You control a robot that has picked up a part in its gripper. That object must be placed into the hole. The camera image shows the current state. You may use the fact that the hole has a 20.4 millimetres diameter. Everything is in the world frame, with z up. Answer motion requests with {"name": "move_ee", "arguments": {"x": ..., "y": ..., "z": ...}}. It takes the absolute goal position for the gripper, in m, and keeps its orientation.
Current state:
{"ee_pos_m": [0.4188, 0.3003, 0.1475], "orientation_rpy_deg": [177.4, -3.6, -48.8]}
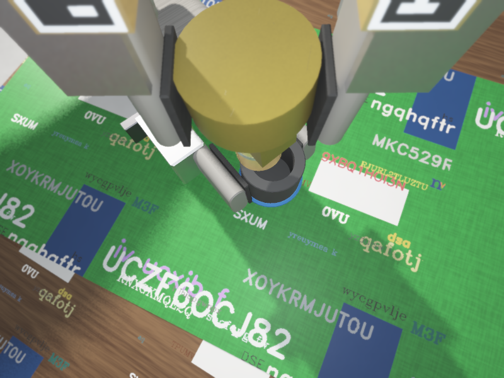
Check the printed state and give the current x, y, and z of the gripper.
[0.4188, 0.3003, 0.1475]

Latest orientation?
[177.4, -3.6, -48.8]
